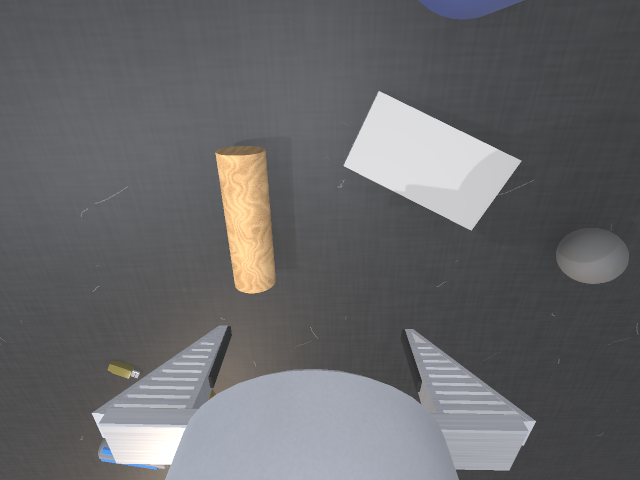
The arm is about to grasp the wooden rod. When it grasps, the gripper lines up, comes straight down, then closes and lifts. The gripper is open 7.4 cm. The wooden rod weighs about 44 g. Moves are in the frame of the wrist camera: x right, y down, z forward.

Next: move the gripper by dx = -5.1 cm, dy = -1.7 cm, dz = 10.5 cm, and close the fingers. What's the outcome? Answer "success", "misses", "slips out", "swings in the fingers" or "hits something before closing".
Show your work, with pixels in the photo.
Open fingertips: (202, 269) and (299, 271)
Their height above the table: 1.3 cm
Way in: clear.
The fingers overlap it by 1.8 cm from their tips.
Width at the pads: 3.0 cm
Once gripped, the pads press on it head-on.
Weight: about 44 g
Center of mass: (248, 222), 4.1 cm horizontally from the middle of where it's gripped
The pads can hold that.
Answer: success
